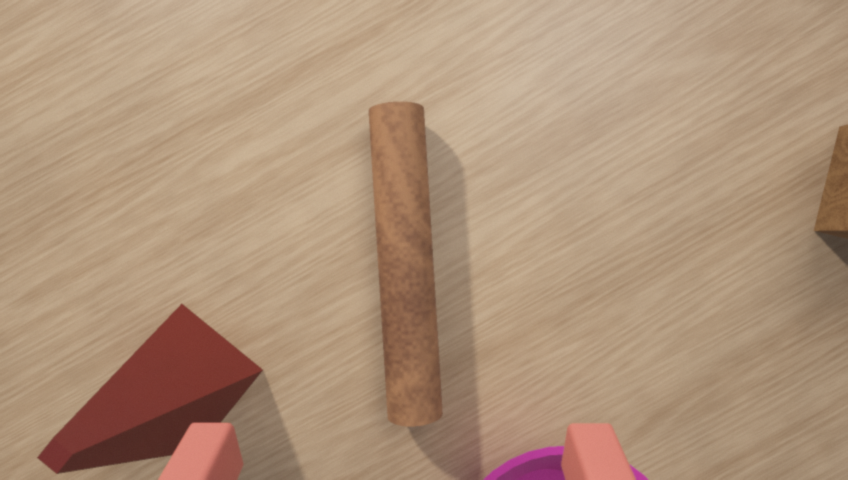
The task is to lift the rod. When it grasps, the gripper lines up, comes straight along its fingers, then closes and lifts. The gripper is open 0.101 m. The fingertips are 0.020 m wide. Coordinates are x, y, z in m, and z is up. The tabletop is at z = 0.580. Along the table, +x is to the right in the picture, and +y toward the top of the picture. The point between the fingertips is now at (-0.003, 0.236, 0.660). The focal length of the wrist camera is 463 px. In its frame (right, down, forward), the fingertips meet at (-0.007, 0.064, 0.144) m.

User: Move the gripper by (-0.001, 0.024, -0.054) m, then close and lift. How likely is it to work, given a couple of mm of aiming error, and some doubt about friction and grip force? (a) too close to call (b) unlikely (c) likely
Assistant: b
